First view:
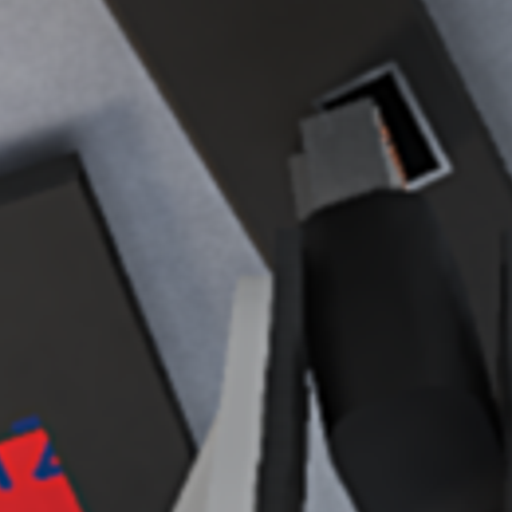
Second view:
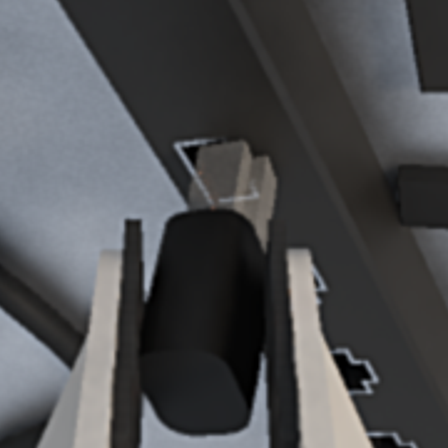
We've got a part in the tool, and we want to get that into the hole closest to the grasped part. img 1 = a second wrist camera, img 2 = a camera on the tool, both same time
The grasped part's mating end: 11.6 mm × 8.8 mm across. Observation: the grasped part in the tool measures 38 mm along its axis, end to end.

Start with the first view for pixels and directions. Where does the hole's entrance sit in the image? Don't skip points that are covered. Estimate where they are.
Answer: (382,136)

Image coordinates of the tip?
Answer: (355,156)

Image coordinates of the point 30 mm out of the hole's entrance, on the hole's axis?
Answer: (462,336)

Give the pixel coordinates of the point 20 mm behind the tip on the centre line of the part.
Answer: (387,306)

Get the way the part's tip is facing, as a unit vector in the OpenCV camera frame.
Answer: [-0.15, -0.57, 0.81]

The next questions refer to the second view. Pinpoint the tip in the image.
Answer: (234,172)

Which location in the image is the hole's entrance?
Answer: (217,170)

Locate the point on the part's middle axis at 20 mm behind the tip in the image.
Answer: (214,279)

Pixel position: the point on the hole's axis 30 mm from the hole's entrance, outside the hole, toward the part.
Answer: (168,349)

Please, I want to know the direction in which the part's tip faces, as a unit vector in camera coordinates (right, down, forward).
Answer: [0.15, -0.66, 0.74]

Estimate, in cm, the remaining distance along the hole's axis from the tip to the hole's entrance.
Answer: 0.08 cm

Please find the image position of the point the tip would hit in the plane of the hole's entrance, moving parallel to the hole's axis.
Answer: (235,168)

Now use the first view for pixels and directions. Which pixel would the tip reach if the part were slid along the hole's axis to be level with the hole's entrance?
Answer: (354,151)

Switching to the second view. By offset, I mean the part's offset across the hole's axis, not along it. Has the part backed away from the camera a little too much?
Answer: No

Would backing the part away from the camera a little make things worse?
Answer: No

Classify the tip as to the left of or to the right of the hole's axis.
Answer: Right

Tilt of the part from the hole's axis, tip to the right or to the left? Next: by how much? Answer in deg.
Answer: 3° left

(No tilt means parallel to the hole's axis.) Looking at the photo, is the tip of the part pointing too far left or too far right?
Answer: It's pointing too far left.

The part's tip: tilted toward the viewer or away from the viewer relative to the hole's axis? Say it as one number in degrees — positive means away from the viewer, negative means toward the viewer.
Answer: 6

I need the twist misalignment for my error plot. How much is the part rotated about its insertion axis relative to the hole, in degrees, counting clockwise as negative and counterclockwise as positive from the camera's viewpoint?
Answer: -5°

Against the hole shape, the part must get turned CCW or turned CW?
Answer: CCW
